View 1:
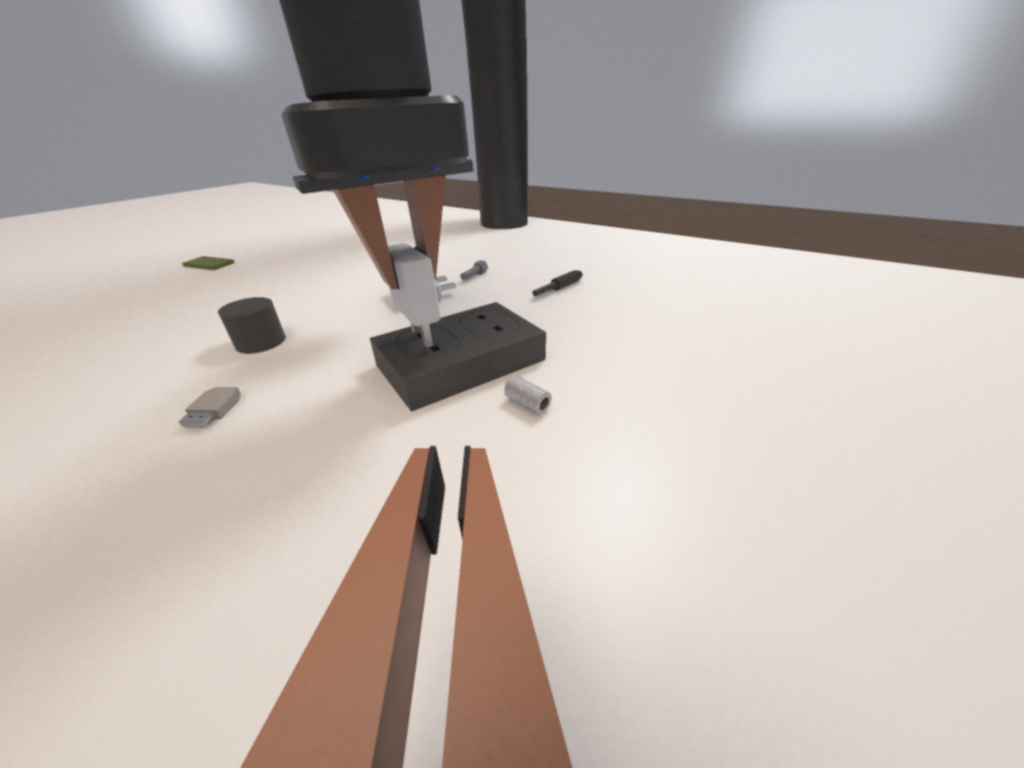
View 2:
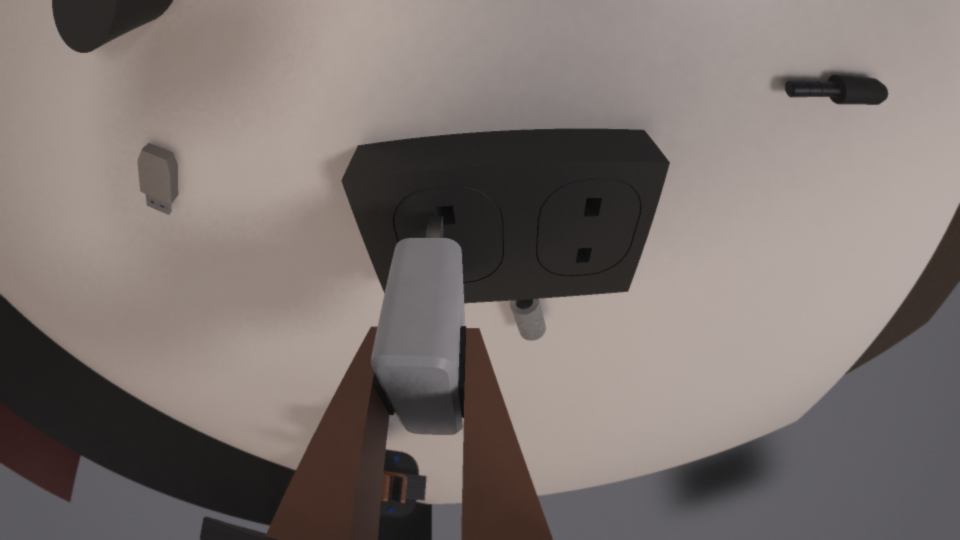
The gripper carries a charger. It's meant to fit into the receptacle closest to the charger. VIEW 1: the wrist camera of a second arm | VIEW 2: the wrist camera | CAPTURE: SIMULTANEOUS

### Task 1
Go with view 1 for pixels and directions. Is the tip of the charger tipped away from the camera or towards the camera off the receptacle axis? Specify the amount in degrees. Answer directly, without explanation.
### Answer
Towards, 1.5°
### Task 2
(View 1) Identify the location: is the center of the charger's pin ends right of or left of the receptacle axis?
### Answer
Left
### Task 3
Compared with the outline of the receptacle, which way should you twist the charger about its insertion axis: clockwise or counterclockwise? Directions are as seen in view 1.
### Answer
Twist it counterclockwise.
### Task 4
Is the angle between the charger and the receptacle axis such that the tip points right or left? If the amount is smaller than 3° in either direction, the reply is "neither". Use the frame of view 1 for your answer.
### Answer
neither
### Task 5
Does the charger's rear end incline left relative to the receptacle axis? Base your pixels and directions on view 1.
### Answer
Yes
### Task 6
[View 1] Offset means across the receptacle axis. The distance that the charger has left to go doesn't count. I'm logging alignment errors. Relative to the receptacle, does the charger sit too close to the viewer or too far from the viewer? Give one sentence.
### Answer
It sits too close to the viewer.
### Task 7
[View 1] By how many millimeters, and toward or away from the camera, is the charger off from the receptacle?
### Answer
1 mm toward the camera.
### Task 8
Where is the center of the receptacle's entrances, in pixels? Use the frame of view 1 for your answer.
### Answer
[428, 341]
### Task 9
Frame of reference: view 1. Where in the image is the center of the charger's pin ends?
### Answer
[422, 338]
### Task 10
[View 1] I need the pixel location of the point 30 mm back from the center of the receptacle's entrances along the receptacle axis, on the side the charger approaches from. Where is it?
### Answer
[421, 297]
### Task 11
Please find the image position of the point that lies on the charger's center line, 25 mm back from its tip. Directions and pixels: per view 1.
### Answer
[414, 301]
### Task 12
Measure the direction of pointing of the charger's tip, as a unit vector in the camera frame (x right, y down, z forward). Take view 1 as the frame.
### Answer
[0.06, 0.83, 0.56]
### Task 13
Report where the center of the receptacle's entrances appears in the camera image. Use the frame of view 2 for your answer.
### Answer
[450, 240]
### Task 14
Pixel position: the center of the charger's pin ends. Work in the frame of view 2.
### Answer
[439, 249]
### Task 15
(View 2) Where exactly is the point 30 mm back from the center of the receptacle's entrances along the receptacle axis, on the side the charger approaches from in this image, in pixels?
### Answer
[447, 315]
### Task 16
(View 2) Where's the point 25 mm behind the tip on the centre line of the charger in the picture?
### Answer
[432, 310]
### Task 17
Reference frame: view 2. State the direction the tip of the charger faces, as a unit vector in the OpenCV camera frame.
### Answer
[0.00, -0.72, 0.69]
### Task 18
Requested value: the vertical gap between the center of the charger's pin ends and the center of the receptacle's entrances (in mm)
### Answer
4 mm
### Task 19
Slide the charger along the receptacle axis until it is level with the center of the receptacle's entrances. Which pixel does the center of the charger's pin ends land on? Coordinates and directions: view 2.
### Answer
[439, 242]
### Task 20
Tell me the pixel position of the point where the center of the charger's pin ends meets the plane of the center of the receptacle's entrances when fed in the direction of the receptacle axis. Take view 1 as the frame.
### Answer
[423, 343]
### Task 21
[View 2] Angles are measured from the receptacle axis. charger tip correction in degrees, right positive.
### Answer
-1.7
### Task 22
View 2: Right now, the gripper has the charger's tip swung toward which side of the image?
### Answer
Right
